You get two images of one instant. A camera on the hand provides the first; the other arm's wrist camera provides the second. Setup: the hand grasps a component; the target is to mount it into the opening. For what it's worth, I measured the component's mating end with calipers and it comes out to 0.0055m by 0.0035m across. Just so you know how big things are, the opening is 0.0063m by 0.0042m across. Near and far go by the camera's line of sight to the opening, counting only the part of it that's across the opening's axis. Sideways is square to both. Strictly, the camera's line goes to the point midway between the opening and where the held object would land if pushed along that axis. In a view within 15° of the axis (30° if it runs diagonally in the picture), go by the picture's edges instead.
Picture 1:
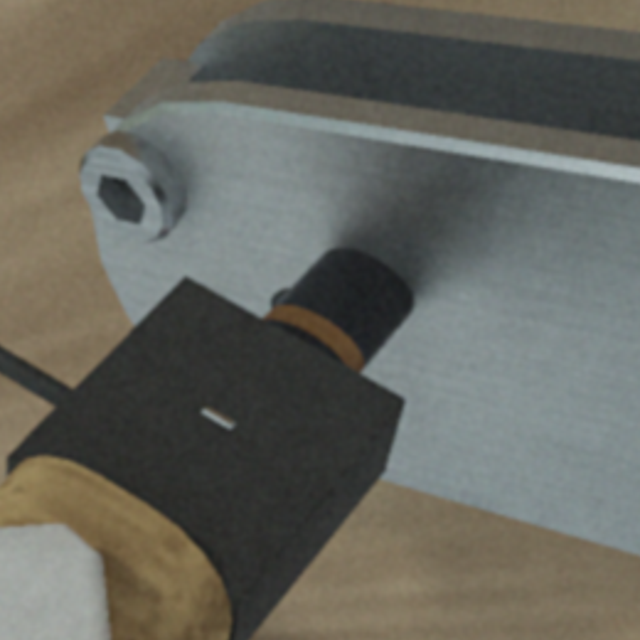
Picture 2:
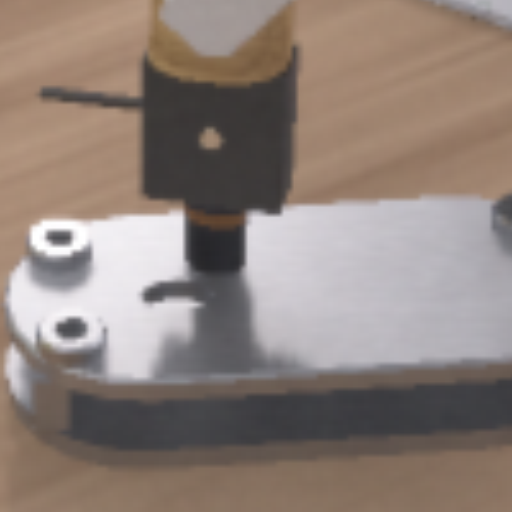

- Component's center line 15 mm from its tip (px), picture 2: (219, 118)
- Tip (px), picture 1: (369, 280)
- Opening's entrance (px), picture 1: (319, 320)

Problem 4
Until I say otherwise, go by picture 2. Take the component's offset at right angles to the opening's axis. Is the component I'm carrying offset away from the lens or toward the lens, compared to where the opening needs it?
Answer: It's offset away from the lens.

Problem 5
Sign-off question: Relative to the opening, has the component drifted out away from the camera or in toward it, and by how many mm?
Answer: Out away from the camera, 4.3 mm
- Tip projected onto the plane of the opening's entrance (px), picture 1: (371, 277)

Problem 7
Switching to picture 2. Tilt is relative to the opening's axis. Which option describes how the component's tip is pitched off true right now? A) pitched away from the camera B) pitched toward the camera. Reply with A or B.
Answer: B

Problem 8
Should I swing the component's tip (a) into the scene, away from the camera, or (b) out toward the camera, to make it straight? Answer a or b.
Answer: a
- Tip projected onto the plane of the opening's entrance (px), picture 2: (214, 266)
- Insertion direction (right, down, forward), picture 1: [0.56, -0.69, 0.45]
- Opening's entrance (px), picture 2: (175, 294)

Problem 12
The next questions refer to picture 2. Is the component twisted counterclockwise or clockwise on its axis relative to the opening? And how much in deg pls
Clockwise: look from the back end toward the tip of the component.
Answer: Clockwise, 20°

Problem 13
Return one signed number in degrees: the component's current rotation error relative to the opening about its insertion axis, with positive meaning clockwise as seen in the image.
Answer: 20
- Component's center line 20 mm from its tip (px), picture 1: (137, 541)
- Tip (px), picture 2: (214, 264)

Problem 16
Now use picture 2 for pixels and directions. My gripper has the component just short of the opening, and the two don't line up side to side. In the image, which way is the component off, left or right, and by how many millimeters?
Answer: Right, 3.4 mm

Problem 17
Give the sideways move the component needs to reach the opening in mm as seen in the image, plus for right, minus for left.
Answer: -3.4 mm
